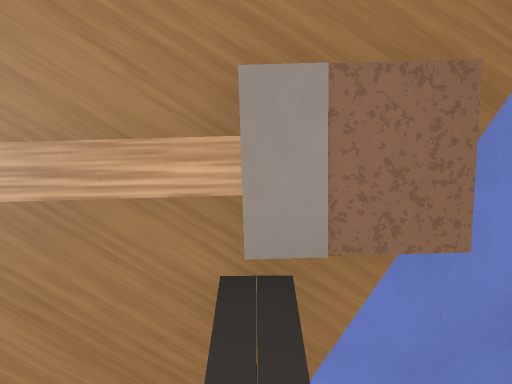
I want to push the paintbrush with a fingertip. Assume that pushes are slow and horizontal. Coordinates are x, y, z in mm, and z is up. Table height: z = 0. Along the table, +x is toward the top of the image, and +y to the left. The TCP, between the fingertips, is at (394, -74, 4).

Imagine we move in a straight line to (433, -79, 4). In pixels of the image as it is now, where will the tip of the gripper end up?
(270, 187)

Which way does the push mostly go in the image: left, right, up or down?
up

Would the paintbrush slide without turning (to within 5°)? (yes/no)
yes

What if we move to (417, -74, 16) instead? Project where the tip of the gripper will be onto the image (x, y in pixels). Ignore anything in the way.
(256, 245)

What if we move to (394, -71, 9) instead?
(245, 306)
